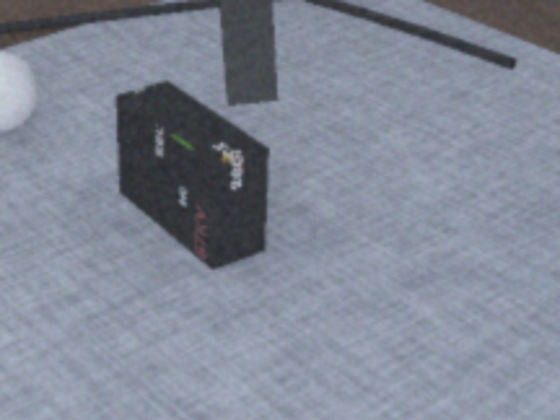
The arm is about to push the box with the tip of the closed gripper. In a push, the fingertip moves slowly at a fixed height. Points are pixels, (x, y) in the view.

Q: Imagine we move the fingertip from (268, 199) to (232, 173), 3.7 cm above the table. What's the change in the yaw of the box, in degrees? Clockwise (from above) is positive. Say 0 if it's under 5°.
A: 0
